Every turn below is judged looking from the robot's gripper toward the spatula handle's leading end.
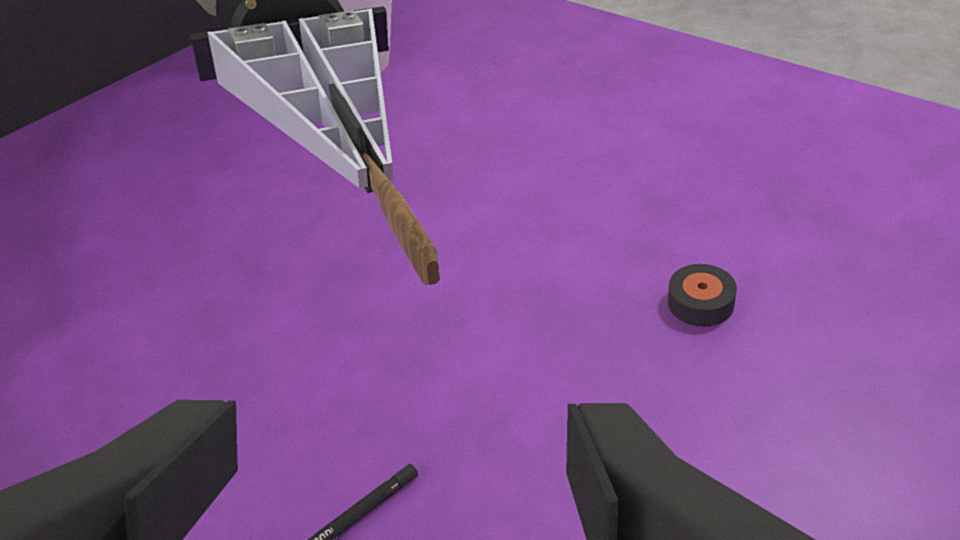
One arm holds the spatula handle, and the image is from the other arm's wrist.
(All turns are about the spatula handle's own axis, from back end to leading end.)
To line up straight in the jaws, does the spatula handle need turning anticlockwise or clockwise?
anticlockwise
